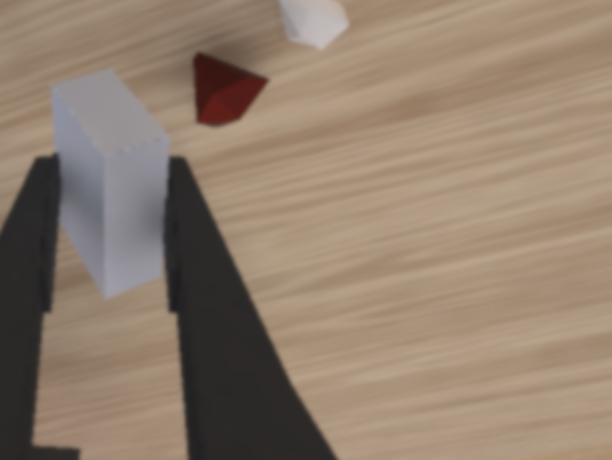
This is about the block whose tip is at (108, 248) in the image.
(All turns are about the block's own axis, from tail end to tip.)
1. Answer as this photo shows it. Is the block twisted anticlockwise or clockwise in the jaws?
Anticlockwise
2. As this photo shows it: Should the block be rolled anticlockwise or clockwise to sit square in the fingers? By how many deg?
26° clockwise
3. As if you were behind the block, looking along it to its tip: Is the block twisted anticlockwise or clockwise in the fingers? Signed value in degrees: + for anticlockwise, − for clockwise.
26
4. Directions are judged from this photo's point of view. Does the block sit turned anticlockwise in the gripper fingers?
Yes
